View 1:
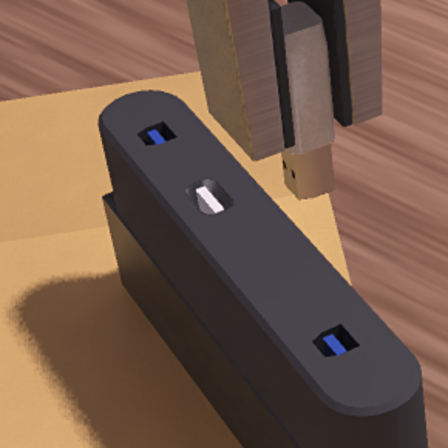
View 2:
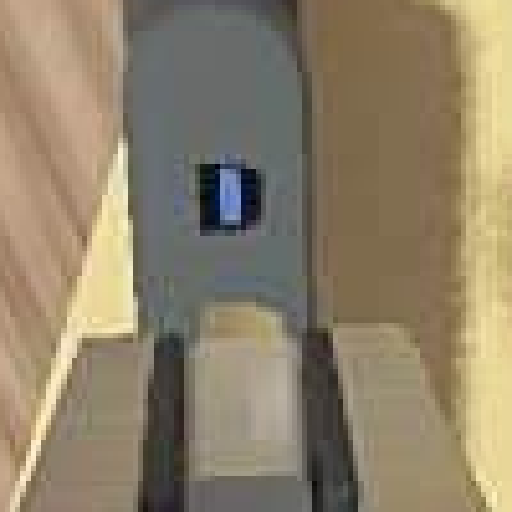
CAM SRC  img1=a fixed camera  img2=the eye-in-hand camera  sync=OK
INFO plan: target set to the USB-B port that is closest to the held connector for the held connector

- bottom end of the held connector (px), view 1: (308, 186)
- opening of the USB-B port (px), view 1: (334, 341)
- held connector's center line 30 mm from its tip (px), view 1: (295, 57)
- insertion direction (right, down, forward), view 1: [0.00, 0.80, 0.60]
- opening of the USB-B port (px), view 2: (230, 198)
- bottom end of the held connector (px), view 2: (242, 342)
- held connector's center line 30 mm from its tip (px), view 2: (248, 482)
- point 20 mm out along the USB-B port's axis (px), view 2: (236, 251)
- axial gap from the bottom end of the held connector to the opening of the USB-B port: 39.1 mm
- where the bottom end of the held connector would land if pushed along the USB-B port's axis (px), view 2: (230, 221)
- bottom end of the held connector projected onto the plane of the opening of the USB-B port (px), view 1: (328, 334)

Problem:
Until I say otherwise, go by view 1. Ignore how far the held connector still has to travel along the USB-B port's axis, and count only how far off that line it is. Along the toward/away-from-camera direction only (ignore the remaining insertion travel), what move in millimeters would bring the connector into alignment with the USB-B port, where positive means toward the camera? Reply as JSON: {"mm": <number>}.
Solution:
{"mm": 2.7}

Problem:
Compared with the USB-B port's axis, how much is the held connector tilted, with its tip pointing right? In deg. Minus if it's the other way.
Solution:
-1.4

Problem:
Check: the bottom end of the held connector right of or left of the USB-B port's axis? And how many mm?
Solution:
left, 1.0 mm

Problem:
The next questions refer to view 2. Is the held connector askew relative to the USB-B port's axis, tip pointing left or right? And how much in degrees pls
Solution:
right, 1.2°
